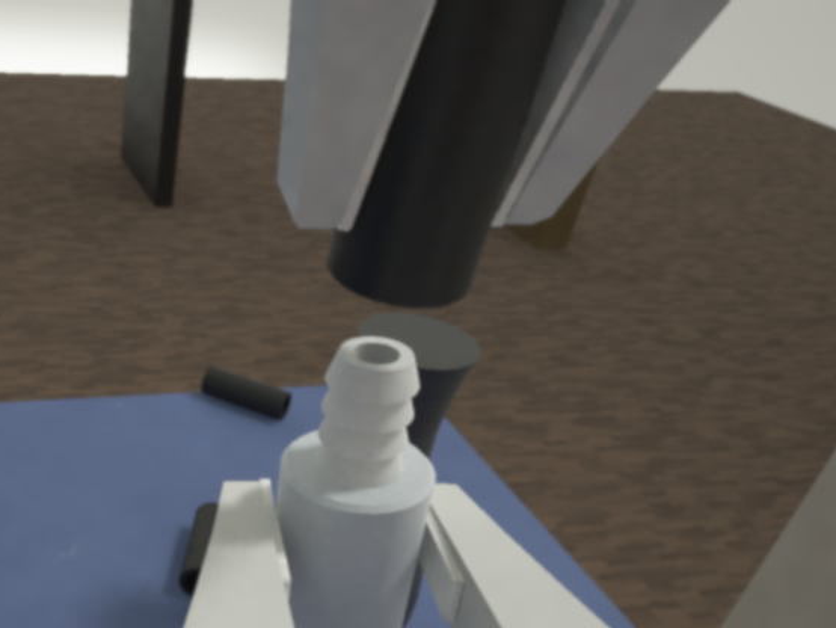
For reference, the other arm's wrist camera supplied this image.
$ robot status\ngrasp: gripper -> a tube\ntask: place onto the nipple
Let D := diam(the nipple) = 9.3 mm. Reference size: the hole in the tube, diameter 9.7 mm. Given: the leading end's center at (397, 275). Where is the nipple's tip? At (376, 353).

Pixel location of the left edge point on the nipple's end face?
(339, 348)
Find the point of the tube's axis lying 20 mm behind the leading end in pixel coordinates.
(463, 35)
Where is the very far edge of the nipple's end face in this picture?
(379, 337)
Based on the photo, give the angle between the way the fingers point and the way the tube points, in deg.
13.9 deg
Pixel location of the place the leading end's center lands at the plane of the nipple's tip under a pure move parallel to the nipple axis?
(382, 359)
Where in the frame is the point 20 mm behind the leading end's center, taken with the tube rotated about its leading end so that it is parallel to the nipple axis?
(439, 30)
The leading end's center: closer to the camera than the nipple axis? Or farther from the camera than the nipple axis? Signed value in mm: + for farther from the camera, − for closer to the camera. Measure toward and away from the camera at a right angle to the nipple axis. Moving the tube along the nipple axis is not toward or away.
-1
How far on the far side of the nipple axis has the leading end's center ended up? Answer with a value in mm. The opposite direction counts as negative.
-1
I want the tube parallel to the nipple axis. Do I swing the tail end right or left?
left
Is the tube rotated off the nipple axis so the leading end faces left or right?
left
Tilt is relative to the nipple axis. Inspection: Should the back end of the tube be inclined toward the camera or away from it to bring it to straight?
The back end should be inclined 2.5° away from the camera.
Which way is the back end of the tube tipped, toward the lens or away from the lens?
Toward the lens
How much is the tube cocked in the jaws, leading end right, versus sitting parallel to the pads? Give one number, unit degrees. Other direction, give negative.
0.1
